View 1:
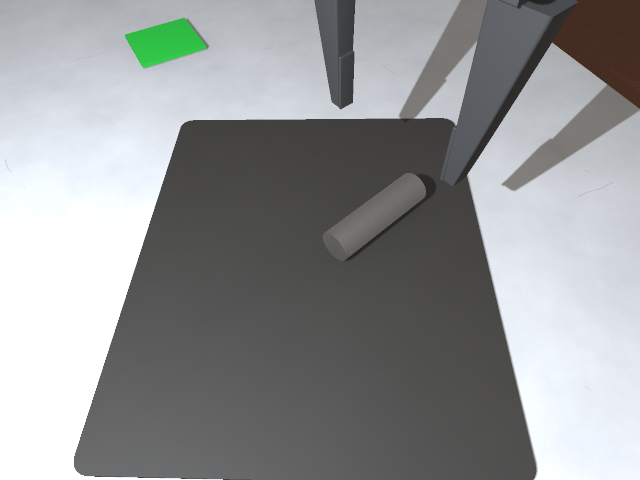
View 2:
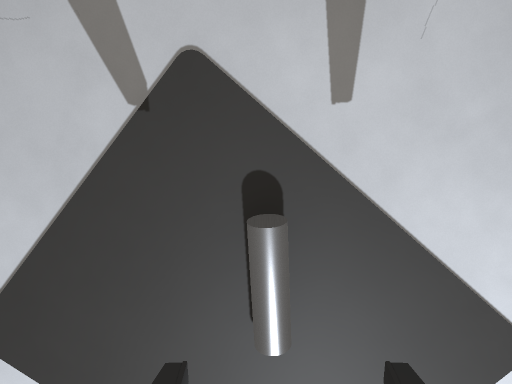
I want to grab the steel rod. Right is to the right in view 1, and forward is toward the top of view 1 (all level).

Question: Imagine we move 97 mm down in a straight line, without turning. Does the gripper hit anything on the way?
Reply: Yes
